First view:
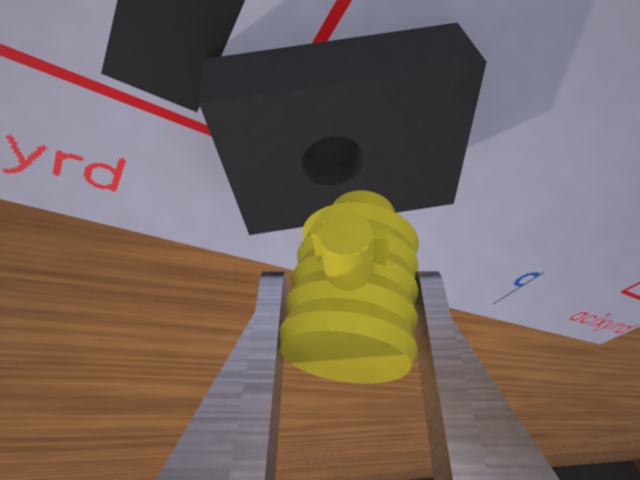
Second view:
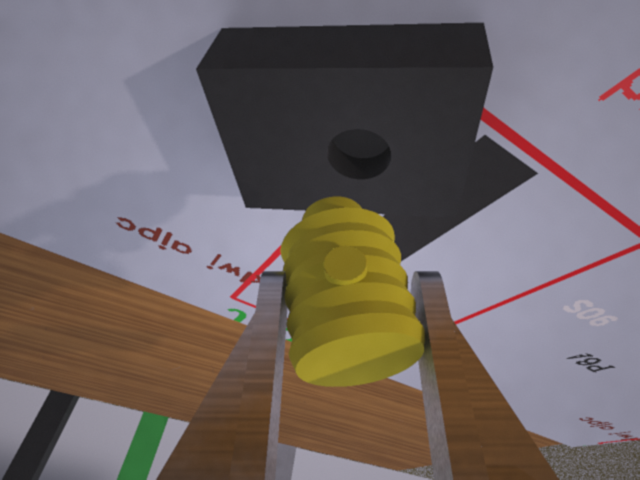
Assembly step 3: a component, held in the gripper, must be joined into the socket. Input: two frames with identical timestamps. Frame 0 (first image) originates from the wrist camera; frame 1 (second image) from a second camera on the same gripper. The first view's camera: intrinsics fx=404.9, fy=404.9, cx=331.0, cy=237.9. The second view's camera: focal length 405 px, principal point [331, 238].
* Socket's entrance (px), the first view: [333, 162]
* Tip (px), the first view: [363, 212]
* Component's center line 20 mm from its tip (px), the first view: [354, 283]
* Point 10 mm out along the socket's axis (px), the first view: [338, 187]
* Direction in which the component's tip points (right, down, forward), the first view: [0.14, -0.78, 0.61]
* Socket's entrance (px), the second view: [358, 155]
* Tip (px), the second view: [332, 217]
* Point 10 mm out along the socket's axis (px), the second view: [355, 181]
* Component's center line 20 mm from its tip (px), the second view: [345, 287]
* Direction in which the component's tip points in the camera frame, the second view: [-0.14, -0.77, 0.62]
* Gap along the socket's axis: 21 mm
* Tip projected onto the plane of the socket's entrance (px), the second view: [342, 160]
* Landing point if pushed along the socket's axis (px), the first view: [349, 155]
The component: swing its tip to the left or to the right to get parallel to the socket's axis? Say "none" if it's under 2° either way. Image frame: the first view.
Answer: Left
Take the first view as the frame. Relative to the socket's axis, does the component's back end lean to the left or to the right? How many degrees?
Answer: Left, 16°
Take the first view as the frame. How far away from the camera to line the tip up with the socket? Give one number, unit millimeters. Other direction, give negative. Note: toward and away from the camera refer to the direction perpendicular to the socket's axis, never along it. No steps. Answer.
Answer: +1
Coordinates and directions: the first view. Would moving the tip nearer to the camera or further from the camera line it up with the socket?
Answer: Further
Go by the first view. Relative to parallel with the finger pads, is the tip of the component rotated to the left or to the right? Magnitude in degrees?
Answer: Right, 8°
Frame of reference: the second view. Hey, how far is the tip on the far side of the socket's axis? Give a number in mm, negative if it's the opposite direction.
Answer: +2
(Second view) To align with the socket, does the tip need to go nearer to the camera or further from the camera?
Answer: Nearer
